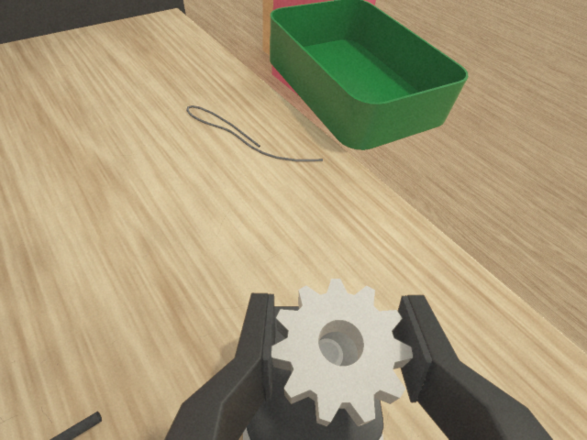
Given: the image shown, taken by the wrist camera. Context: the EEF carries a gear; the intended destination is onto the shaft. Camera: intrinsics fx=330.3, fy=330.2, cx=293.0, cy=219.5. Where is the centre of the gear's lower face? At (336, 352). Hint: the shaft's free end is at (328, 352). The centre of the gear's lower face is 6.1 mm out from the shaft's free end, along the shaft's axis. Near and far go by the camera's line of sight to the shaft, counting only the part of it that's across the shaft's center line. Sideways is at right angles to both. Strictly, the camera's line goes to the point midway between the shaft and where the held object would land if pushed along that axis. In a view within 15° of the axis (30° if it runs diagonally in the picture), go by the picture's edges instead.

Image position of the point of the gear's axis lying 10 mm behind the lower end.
(340, 344)

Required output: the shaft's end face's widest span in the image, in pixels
22 px

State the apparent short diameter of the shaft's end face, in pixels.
20 px

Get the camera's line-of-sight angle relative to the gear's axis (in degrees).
17 degrees

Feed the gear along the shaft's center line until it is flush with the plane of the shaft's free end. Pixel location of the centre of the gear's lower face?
(334, 356)

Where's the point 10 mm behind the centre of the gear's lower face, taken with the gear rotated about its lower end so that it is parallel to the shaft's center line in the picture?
(341, 344)

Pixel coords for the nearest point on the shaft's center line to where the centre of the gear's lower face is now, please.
(331, 348)

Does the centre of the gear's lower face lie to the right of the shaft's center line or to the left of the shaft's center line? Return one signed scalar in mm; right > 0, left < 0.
3

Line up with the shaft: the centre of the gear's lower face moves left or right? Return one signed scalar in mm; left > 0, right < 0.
3
